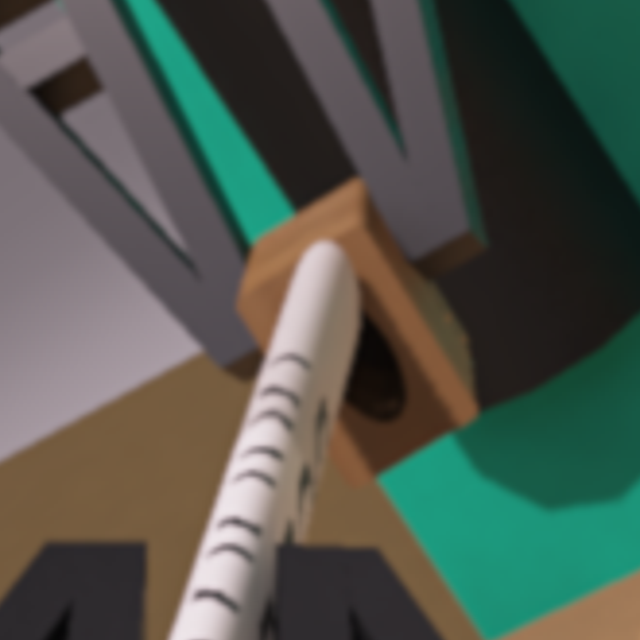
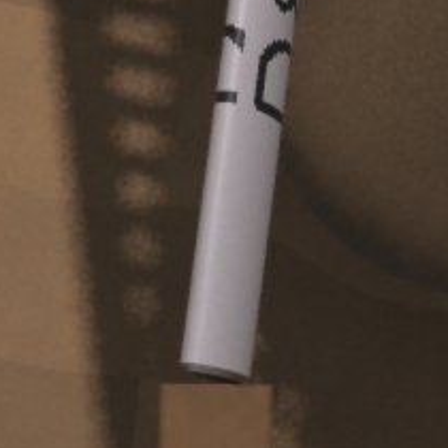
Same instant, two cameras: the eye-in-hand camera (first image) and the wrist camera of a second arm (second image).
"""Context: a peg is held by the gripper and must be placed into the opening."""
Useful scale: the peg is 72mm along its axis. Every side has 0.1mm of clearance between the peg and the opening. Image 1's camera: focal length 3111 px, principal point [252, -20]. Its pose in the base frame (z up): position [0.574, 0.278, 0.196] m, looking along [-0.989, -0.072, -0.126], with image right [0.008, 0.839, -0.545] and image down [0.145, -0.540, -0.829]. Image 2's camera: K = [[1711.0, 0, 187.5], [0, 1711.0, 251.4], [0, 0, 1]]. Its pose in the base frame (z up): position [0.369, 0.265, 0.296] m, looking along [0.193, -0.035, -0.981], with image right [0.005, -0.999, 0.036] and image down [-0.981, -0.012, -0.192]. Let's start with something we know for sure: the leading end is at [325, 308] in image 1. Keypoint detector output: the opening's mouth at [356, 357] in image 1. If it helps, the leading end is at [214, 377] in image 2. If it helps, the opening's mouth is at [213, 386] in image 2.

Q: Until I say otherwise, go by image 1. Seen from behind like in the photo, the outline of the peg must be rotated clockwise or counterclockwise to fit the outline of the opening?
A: counterclockwise
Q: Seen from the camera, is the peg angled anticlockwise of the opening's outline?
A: No
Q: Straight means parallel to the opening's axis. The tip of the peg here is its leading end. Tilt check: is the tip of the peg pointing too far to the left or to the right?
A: right
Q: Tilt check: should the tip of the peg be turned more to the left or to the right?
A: left
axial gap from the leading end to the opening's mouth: 0.6 mm
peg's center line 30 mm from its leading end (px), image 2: [258, 38]
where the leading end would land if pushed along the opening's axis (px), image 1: [325, 307]
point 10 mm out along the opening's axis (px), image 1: [354, 389]
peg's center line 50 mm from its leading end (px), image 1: [230, 627]
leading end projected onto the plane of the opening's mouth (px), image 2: [214, 385]
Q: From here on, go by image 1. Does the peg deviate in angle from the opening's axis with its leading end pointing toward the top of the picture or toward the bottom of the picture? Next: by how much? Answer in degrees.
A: up, 7°
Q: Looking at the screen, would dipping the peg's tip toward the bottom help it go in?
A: Yes
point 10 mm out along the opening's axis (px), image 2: [214, 270]
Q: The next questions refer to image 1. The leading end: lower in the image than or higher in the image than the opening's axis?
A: higher
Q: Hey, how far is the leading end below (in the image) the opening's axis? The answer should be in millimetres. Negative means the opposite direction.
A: -3.2
